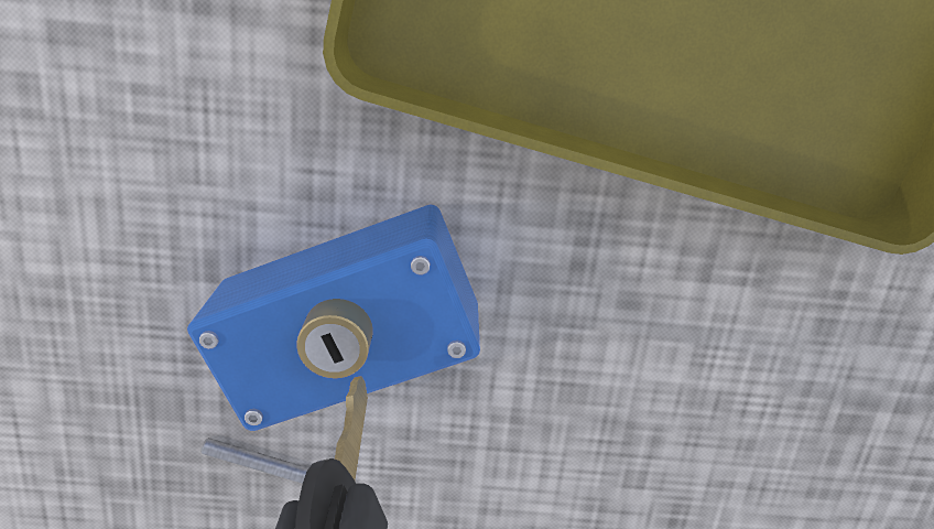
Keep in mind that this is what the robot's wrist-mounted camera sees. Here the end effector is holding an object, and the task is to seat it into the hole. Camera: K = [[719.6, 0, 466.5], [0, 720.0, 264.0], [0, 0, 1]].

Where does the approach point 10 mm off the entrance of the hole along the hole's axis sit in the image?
(325, 369)

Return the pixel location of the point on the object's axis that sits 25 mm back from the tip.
(345, 463)

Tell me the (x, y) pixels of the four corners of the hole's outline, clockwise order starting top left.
(320, 336), (330, 332), (344, 360), (334, 363)

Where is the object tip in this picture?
(359, 379)

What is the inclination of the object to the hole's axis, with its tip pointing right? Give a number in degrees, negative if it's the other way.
-4

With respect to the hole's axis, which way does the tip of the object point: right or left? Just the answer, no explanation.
left

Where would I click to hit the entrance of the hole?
(332, 348)

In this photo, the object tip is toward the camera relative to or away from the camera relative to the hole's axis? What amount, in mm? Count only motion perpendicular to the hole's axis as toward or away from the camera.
away, 5.7 mm

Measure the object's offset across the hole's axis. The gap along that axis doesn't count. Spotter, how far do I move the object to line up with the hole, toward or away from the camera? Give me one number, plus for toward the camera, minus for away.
+5.7 mm

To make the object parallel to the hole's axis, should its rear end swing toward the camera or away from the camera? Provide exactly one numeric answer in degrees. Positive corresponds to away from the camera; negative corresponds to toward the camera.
-16

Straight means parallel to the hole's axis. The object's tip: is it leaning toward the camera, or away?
toward

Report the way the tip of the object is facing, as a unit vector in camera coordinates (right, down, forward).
[0.01, -0.62, 0.78]

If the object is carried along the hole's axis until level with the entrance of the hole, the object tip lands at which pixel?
(360, 376)

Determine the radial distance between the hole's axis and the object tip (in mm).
10.4 mm
